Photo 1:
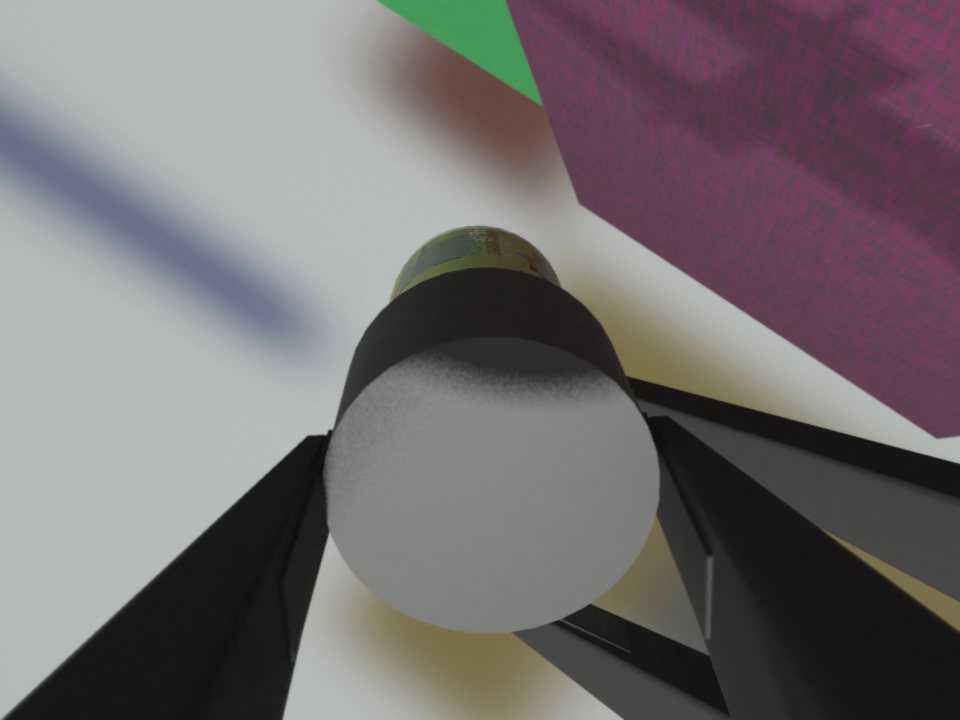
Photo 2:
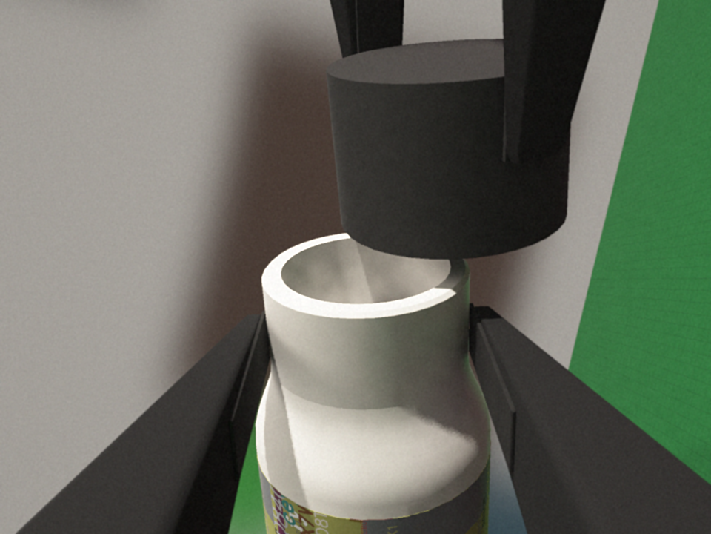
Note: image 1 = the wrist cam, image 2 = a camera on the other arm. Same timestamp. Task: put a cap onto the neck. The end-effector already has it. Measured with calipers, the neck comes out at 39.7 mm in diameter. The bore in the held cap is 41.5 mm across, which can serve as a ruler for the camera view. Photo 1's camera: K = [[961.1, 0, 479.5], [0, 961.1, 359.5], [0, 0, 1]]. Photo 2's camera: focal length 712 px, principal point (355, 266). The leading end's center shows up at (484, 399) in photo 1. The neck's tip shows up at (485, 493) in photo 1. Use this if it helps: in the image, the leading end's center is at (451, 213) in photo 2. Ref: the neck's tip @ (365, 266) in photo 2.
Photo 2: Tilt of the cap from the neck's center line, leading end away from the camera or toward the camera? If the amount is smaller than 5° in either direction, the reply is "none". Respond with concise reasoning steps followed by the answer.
If it were straight, the cap would be seen about 71° from end-on
It's seen about 69° from end-on
Its back end leans 71 - 69 = 2° toward the camera, so its leading end points away from the camera
=> none
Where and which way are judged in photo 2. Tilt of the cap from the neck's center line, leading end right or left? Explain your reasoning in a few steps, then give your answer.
Leading end at (451, 213)
30 mm back along its center line: (446, 59)
If it were straight, that would be at (452, 58)
The difference has a component of 5.8 px left
At about 5.51 px/mm, that's 5.8 / 5.51 = 1.1 mm
Its back end leans asin(1.1 / 30) = 2° that way, so its leading end points right
=> Right
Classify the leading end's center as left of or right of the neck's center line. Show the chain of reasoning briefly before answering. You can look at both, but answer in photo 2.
Leading end at (451, 213), neck at (365, 266)
Gap along the axis ≈ 6.6 mm
Pushed straight on, it lands at (451, 244)
Its miss has a component of 86.7 px right
Scale that way ≈ 5.07 px/mm
Offset = 86.7 / 5.07 = 17.1 mm
=> Right
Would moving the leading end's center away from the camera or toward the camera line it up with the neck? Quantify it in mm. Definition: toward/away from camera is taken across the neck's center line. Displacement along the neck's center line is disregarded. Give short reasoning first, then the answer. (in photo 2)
Photo 2: leading end at (451, 213), neck at (365, 266)
Photo 1: leading end at (484, 399), neck at (485, 493)
Let g be the gap along the axis, d the offset away from photo 2's camera, and s the offset to the right in photo 2
s ≈ 17.1 mm
In photo 2 it looks 9.8 mm out along the axis: 0.92 g + 0.39 d - 0.03 s = 9.8
In photo 1 it looks 0.6 mm across the axis (right is positive): -0.84 d + 0.55 s = 0.6
Solving: g = 6.8 mm, d = 10.5 mm
=> 10.5 mm toward
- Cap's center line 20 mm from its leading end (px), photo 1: (489, 458)
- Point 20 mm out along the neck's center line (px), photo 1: (487, 552)
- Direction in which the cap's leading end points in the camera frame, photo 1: [-0.03, -0.37, 0.93]
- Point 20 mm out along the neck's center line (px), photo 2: (360, 165)
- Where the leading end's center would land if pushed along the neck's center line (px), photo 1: (483, 385)
